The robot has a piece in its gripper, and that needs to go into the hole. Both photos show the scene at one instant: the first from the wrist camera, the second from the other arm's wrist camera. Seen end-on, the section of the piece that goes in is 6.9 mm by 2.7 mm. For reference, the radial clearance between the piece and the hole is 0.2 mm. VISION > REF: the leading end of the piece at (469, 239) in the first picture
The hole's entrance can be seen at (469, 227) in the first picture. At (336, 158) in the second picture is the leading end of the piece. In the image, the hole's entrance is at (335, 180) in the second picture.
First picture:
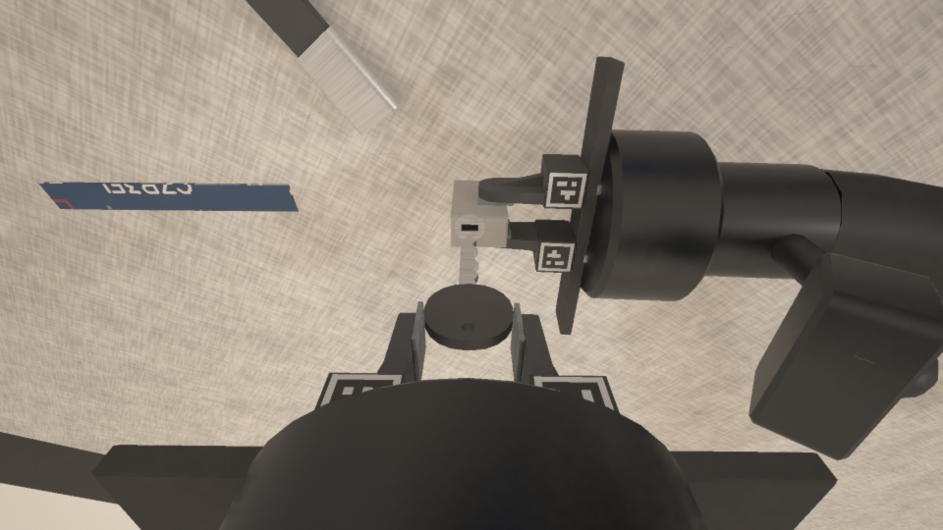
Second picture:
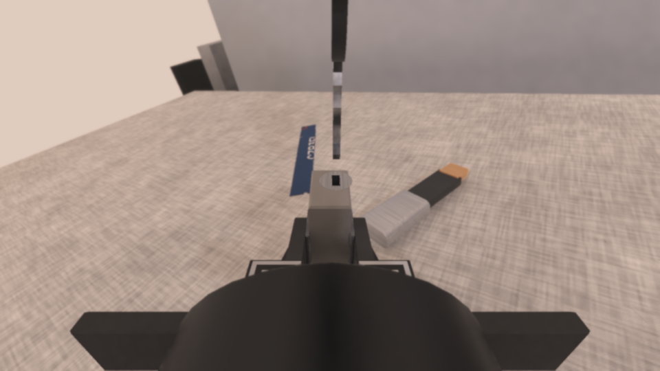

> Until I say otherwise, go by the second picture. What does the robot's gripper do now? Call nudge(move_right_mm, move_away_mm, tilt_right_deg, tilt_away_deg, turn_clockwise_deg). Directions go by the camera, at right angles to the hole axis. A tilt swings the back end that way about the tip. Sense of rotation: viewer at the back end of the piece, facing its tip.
nudge(0.0, 0.0, 0, 0, 0)
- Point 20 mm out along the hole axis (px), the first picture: (469, 251)
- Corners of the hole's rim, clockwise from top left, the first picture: (461, 224), (478, 224), (478, 231), (461, 230)
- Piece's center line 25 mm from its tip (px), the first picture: (469, 273)
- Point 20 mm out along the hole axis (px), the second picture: (336, 133)
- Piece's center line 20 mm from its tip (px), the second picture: (337, 104)
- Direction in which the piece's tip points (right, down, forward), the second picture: [0.00, 0.81, 0.58]
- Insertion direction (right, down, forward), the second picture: [0.00, 0.81, 0.58]
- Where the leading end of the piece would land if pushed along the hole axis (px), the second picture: (335, 180)
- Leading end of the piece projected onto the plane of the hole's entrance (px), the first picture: (469, 227)
